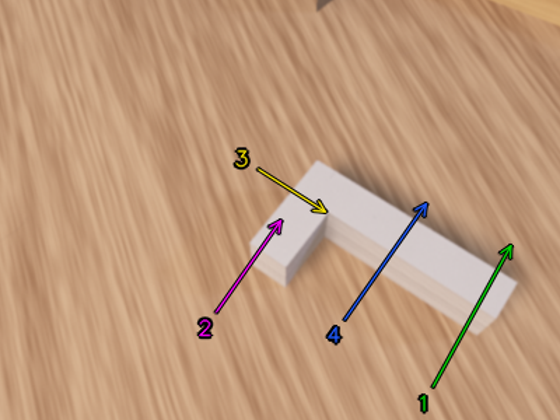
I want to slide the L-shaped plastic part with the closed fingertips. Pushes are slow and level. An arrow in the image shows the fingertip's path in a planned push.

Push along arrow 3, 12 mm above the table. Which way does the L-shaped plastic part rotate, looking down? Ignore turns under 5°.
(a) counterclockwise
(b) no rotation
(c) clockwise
b

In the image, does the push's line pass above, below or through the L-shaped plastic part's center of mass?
Through it

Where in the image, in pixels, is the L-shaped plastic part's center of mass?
(370, 244)

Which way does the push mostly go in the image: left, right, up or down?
right

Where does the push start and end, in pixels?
From (258, 169) to (325, 211)
